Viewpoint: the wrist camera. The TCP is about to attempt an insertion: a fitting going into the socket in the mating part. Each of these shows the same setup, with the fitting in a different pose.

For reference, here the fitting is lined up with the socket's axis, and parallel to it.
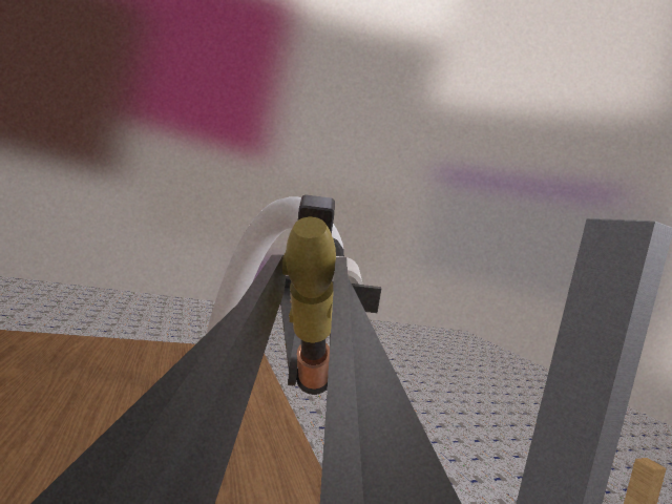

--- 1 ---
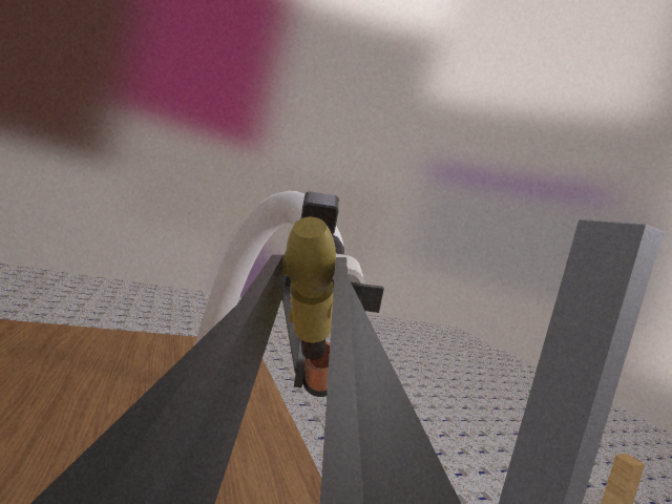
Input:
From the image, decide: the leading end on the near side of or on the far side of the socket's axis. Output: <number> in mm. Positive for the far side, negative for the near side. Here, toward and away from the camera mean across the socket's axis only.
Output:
2

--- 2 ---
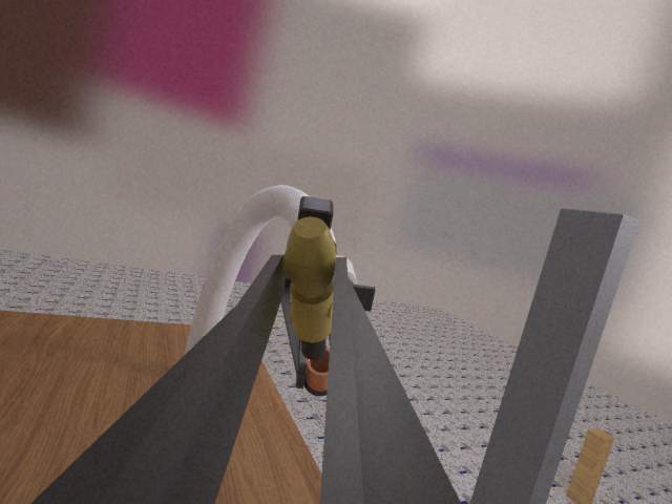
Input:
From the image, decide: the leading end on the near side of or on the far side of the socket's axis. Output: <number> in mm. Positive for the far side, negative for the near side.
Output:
-5

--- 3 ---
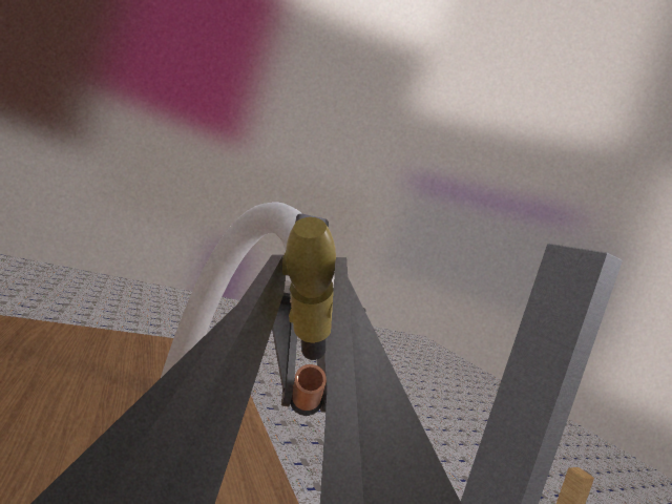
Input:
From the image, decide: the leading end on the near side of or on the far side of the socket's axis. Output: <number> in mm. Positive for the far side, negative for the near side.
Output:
2

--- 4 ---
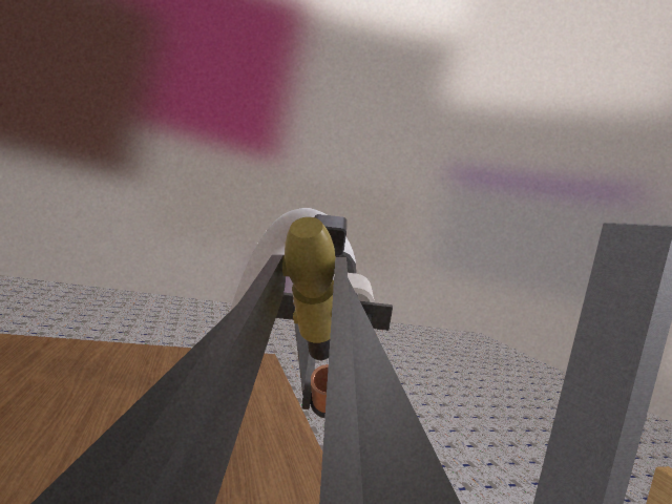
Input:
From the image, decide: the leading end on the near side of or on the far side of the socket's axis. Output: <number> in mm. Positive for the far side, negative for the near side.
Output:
5

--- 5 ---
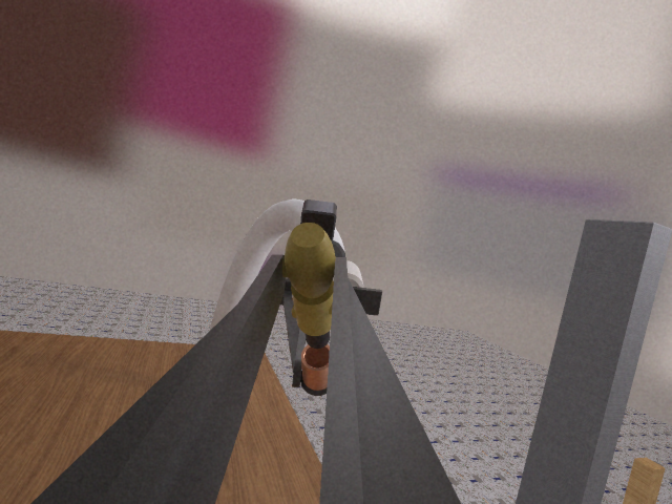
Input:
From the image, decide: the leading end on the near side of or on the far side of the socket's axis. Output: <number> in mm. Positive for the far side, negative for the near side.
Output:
4

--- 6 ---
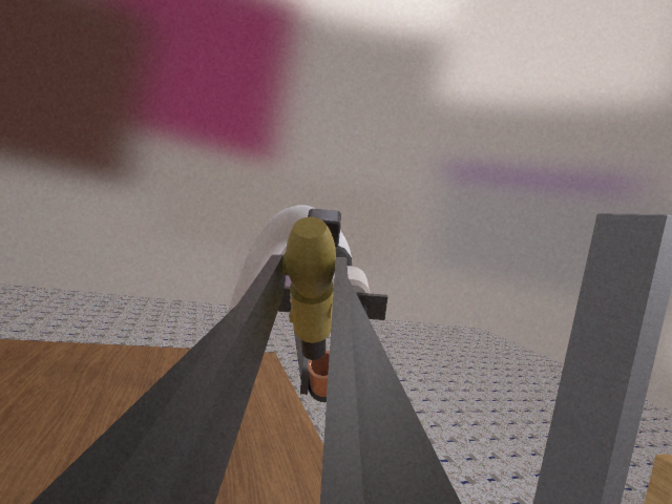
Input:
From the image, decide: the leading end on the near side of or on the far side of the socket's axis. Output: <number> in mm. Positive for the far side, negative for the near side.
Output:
-3

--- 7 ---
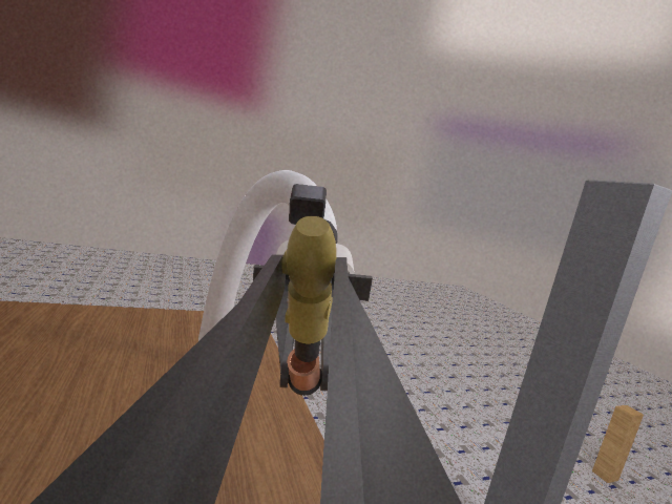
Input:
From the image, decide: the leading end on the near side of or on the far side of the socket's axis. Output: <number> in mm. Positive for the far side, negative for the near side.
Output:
-2
